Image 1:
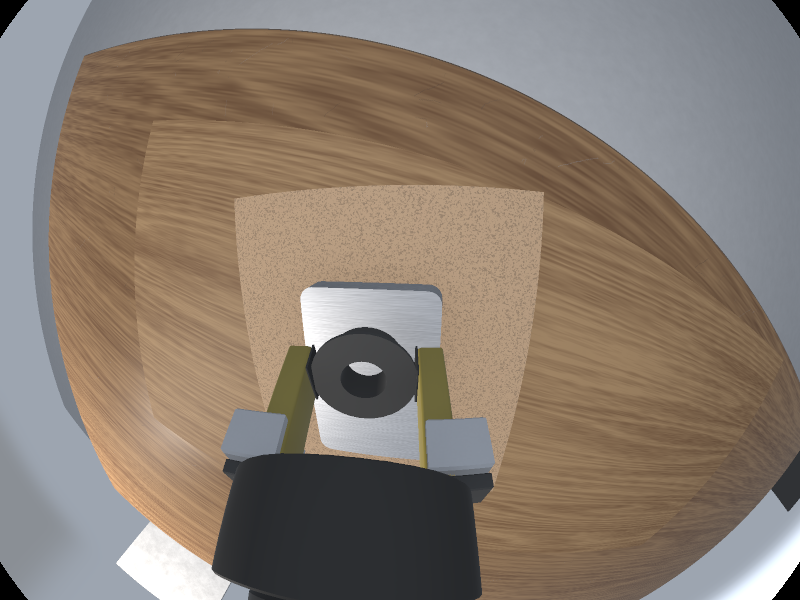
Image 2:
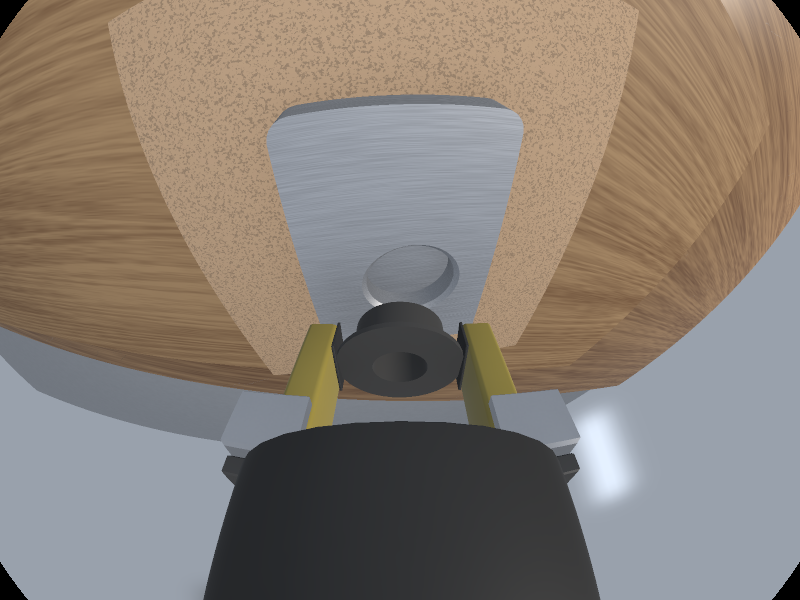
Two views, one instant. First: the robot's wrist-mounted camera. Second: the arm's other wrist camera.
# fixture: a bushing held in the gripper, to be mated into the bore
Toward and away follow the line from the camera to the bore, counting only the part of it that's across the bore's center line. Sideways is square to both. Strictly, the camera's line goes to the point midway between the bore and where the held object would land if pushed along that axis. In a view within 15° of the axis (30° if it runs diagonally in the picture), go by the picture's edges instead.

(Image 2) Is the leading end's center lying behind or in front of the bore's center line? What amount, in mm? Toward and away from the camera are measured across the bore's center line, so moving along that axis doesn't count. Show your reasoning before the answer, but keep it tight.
Image 2: leading end at [399, 332], bore at [411, 283]
Image 1: leading end at [367, 358], bore at [362, 365]
Let g be the gap along the axis, d the offset away from image 2's camera, and s the offset to the right in image 2
s ≈ -8.7 mm
In image 2 it looks 18.6 mm out along the axis: 0.74 g + 0.67 d + 0.03 s = 18.6
In image 1 it looks -4.1 mm out along the axis: 0.54 g - 0.69 d + 0.48 s = -4.1
Solving: g = 15.0 mm, d = 11.6 mm
Answer: 11.6 mm behind
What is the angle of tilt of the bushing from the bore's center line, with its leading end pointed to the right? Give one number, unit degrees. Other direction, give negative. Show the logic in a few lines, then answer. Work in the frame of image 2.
Leading end at [399, 332]
10 mm back along its center line: [400, 352]
If it were straight, that would be at [403, 353]
The difference has a component of 3.1 px to the left
At about 2.55 px/mm, that's 3.1 / 2.55 = 1.2 mm
Its back end leans asin(1.2 / 10) = 7° that way, so its leading end points to the right
Answer: 7
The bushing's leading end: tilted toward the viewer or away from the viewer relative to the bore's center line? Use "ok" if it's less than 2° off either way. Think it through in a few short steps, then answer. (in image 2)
Leading end at [399, 332]
10 mm back along its center line: [400, 352]
If it were straight, that would be at [403, 353]
The difference has a component of 1.6 px toward the viewer
At about 1.24 px/mm, that's 1.6 / 1.24 = 1.3 mm
Its back end leans asin(1.3 / 10) = 7° that way, so its leading end points away from the viewer
Answer: Away
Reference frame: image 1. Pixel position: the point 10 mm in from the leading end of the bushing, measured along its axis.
[365, 370]
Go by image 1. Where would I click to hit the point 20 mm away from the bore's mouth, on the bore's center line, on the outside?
[352, 384]
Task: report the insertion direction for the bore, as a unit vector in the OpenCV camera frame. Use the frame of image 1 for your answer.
[0.14, -0.28, 0.95]
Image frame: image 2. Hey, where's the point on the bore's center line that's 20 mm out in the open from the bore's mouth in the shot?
[420, 322]
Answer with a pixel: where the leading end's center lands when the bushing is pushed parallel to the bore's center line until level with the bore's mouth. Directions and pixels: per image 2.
[395, 304]
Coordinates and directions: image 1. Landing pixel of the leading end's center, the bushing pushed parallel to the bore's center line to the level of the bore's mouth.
[373, 346]
